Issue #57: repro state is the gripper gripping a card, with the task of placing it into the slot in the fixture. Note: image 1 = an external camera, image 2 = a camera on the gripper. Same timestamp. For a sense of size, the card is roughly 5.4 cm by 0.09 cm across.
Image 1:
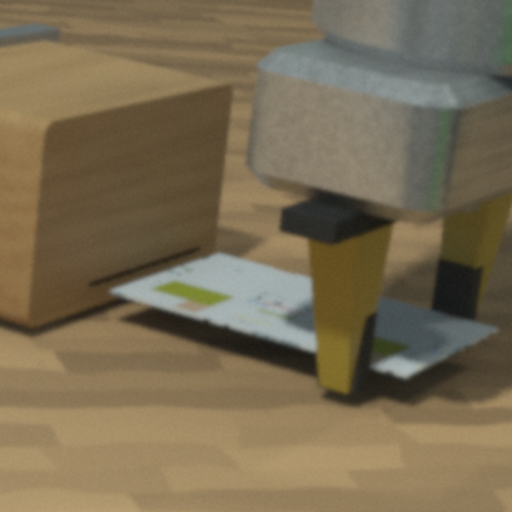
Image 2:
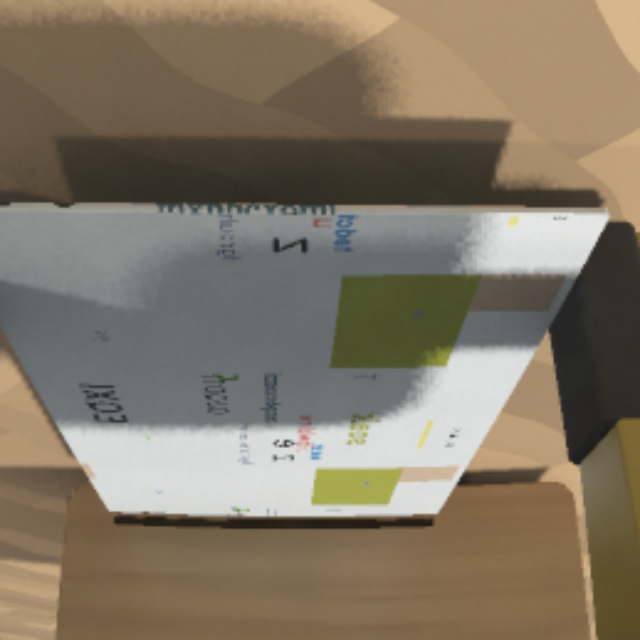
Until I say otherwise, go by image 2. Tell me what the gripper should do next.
It's lined up and straight, so push it straight in.
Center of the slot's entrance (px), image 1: [146, 266]
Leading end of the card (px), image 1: [166, 272]
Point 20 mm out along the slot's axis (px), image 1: [209, 284]
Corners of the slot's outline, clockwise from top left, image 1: [90, 282], [199, 246], [199, 252], [89, 288]
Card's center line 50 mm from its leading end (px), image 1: [329, 317]
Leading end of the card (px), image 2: [273, 513]
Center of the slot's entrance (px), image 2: [273, 523]
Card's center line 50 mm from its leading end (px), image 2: [273, 394]
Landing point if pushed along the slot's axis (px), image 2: [273, 523]
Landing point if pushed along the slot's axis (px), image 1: [146, 266]
